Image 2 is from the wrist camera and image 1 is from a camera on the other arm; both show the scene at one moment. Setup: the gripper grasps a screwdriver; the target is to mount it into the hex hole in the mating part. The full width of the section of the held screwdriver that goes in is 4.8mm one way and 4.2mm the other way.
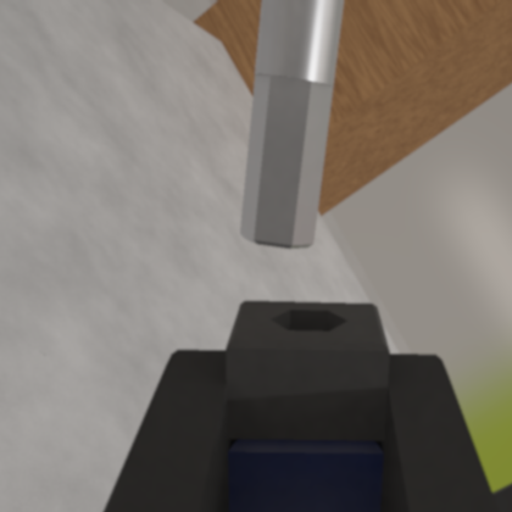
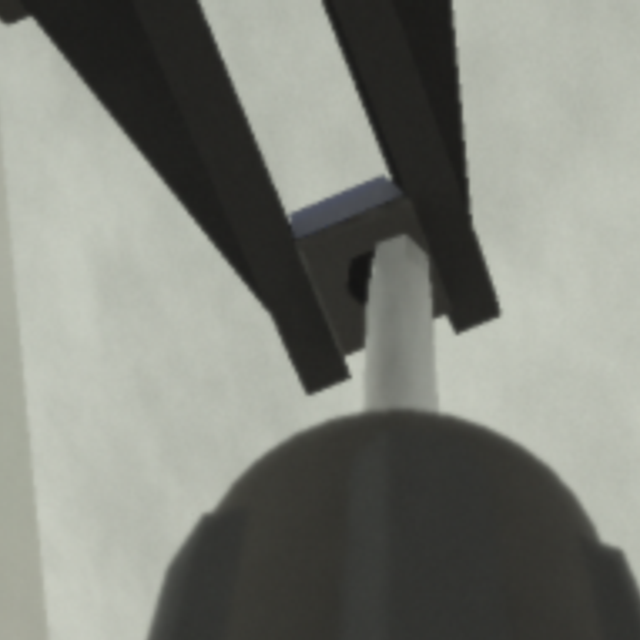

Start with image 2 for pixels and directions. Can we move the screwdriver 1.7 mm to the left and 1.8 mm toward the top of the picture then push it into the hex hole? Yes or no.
No. That move goes the wrong way. Swing the screwdriver's back end 4° to the right and 6° toward the top of the picture, pivoting on its tip. Twist it 4° anticlockwise, as seen from its back end. Shift the screwdriver 1.7 mm to the left and 1.8 mm toward the bottom of the picture. Then guide it straight in.

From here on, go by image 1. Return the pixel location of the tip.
[276, 243]

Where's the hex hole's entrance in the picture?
[309, 319]

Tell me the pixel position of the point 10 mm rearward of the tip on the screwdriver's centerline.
[294, 81]

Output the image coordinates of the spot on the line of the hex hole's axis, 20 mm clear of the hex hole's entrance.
[315, 0]

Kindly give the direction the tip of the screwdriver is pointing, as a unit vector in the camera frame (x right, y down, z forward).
[-0.14, 0.95, 0.26]

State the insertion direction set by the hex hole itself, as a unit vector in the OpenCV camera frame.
[-0.04, 0.94, 0.35]

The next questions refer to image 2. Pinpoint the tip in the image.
[399, 263]

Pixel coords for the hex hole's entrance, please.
[375, 280]

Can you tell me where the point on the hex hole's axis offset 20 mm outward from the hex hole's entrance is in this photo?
[390, 307]

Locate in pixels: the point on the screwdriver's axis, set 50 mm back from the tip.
[401, 441]

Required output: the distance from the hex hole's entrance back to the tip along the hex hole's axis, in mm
5.5 mm

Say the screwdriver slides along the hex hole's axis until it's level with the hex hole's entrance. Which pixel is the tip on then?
[395, 257]

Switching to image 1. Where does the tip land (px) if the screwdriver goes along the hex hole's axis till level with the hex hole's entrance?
[276, 324]

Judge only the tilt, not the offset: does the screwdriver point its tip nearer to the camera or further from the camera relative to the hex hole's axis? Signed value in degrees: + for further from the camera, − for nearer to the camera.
-4

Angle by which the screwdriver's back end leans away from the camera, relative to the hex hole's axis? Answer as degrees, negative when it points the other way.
+4
